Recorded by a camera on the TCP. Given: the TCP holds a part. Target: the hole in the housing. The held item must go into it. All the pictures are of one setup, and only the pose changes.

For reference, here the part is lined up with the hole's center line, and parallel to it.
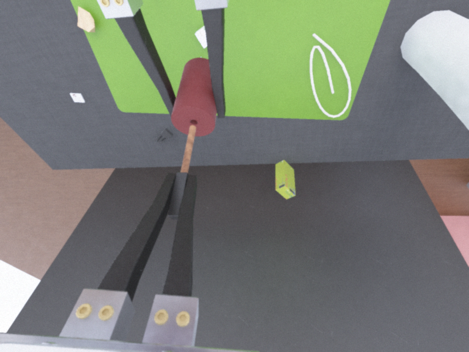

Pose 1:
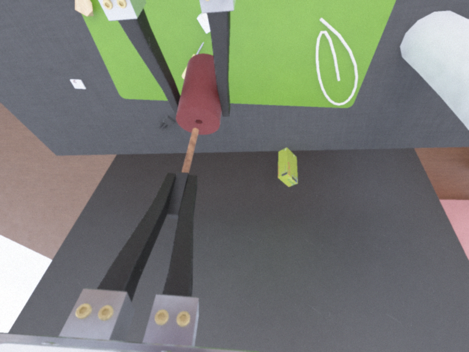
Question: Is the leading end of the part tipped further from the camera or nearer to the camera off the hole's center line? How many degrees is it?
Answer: Further, 8°

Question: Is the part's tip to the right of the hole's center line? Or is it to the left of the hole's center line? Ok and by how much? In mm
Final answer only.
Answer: Left, 1.3 mm

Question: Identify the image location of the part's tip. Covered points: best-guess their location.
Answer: (195, 130)

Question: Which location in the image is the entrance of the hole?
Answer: (198, 122)

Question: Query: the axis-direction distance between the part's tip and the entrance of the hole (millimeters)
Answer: 5.8 mm

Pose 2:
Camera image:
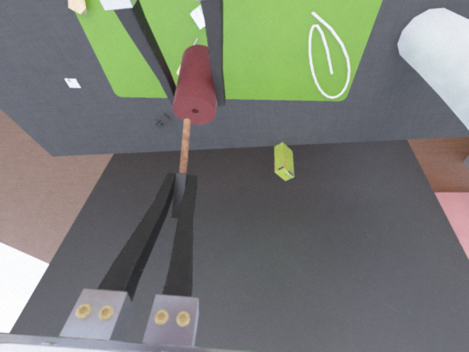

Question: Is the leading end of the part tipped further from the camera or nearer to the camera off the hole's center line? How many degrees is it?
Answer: Nearer, 6°

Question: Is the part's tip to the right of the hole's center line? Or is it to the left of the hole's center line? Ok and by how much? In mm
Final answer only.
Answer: Left, 4.8 mm

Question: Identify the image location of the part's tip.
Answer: (187, 120)

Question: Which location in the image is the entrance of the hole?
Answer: (195, 111)

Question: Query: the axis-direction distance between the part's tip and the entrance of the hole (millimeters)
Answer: 15.6 mm

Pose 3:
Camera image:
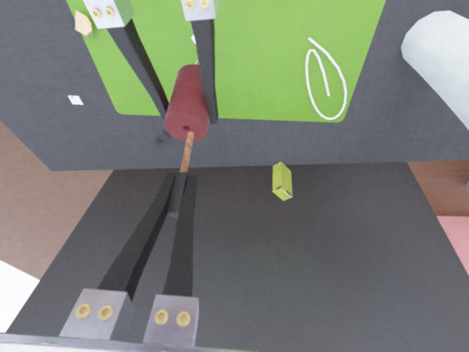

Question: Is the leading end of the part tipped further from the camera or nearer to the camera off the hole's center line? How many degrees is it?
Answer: Further, 10°

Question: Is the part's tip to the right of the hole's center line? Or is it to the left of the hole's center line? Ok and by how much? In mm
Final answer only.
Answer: Right, 4.2 mm

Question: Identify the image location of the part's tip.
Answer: (191, 133)

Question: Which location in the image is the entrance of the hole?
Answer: (186, 128)

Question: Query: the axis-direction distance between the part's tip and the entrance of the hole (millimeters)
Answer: 2.9 mm

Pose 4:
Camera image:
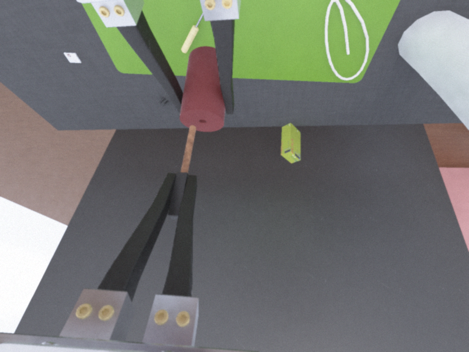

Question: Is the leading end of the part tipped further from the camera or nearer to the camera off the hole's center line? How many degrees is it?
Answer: Further, 13°

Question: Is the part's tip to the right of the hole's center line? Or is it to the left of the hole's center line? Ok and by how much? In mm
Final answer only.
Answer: Left, 6.8 mm

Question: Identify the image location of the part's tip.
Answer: (193, 127)

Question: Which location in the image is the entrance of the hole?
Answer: (202, 121)

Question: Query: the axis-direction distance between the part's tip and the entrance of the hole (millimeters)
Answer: 5.2 mm

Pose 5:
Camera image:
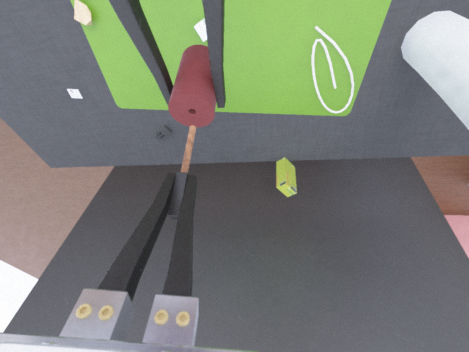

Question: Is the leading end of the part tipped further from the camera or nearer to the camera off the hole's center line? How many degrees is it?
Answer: 0°

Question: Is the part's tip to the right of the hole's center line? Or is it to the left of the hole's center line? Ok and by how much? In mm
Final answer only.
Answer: Right, 2.7 mm

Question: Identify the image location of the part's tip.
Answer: (193, 127)

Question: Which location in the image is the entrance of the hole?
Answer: (192, 112)

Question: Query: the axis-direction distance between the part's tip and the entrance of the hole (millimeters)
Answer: 5.5 mm

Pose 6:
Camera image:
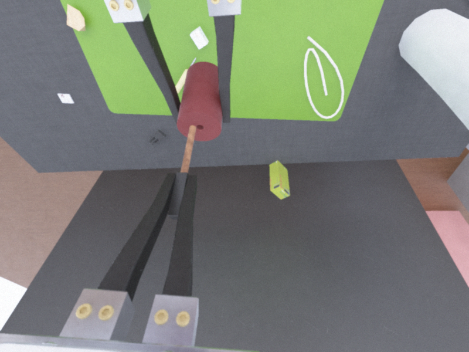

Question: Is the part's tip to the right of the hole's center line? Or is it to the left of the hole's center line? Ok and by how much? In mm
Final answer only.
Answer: Left, 5.3 mm

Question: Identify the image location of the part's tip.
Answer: (193, 127)

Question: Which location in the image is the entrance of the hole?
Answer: (200, 127)

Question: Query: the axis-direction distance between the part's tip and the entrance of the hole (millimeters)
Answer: 0.2 mm

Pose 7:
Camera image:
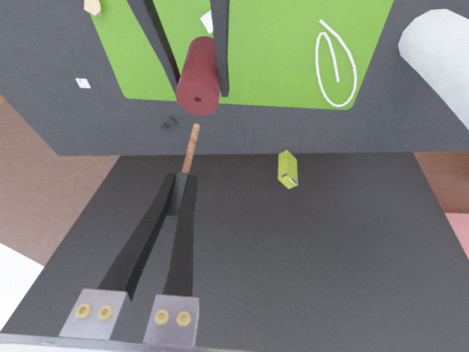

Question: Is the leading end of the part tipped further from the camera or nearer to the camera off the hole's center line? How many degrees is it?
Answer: Nearer, 2°

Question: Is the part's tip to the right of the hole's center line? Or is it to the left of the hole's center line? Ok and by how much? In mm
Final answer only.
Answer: Right, 3.3 mm

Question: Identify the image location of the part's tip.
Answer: (196, 125)

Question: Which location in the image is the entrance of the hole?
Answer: (197, 100)

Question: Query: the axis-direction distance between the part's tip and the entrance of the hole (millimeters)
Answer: 22.6 mm
